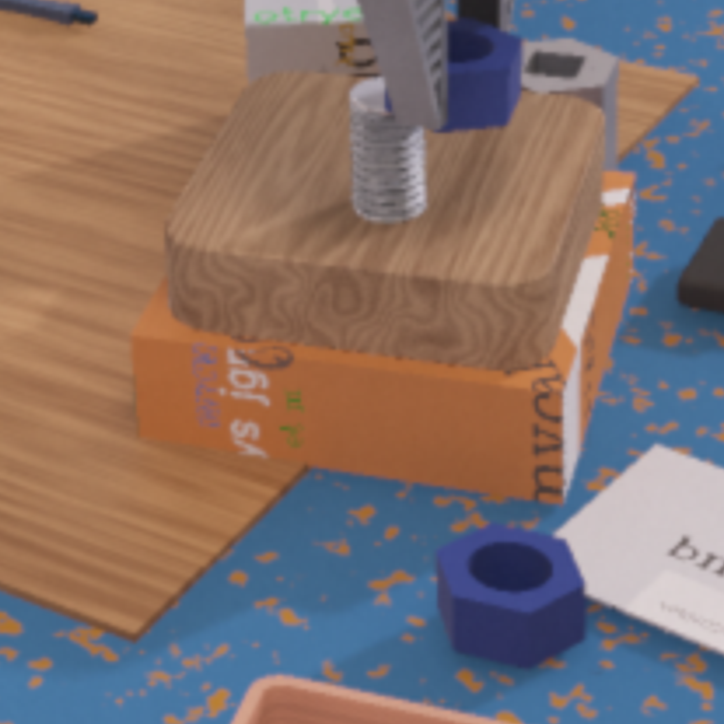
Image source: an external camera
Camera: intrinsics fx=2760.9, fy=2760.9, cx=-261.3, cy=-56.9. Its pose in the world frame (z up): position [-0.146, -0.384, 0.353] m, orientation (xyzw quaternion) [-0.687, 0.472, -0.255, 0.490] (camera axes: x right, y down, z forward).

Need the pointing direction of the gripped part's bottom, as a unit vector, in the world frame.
[-0.02, 0.04, -1.00]
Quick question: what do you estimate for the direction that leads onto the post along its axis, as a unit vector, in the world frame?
[0.00, 0.00, -1.00]
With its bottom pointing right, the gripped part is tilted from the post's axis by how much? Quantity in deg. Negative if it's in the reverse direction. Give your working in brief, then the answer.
Bottom at x=452, y=103
10 mm back along its center line: x=453, y=61
If it were straight, that would be at x=451, y=61
The difference has a component of 2.1 px right
At about 4.91 px/mm, that's 2.1 / 4.91 = 0.4 mm
Its rear end leans asin(0.4 / 10) = 2° that way, so its bottom points left
Answer: -2
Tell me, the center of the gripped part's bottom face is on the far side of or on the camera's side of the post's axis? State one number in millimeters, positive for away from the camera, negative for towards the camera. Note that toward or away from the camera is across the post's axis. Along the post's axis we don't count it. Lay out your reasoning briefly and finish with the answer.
Bottom at x=452, y=103, post at x=386, y=92
Gap along the axis ≈ 0.8 mm
Pushed straight on, it lands at x=452, y=107
Its miss has a component of 15.2 px towards the camera
Scale that way ≈ 2.13 px/mm
Offset = 15.2 / 2.13 = 7.1 mm
Answer: -7.1
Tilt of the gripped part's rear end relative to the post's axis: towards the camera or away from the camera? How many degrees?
1 degree away
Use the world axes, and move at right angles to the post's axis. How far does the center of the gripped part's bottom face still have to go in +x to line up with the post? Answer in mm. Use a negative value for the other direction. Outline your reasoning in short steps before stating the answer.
Move right ≈ -13.7 mm, along [0.23, -0.97, 0.00]
Move away from the camera ≈ 7.1 mm, along [0.97, 0.23, 0.00]
x: -13.7 × 0.23 + 7.1 × 0.97 = 3.7 mm
Answer: 3.7
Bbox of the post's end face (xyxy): [351, 77, 420, 107]
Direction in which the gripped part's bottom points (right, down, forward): [0.07, 0.92, 0.39]
